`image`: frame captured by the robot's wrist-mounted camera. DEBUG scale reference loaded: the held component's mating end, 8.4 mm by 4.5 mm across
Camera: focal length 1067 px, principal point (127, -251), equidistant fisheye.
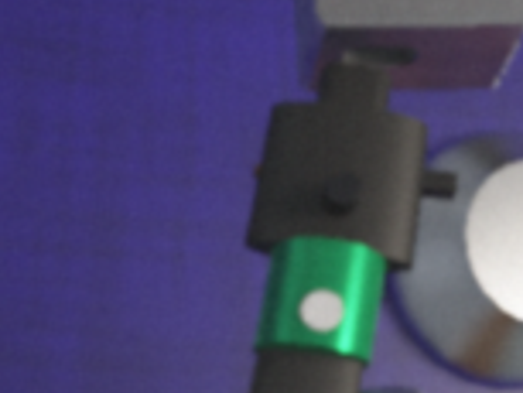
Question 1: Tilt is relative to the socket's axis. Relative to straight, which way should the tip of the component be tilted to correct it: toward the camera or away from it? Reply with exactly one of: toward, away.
toward

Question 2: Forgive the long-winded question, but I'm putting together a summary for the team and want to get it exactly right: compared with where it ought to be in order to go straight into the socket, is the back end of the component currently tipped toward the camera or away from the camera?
Toward

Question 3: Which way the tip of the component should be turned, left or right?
It should be turned to the left.

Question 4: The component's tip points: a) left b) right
b
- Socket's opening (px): (381, 57)
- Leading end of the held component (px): (356, 73)
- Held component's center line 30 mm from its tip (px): (317, 319)
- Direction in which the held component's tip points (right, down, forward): [0.24, -0.68, 0.69]
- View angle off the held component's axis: 61°
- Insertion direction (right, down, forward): [0.05, -0.70, 0.71]
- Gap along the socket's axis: 2.2 mm
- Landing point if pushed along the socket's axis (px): (354, 57)
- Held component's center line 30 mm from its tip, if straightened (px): (371, 323)
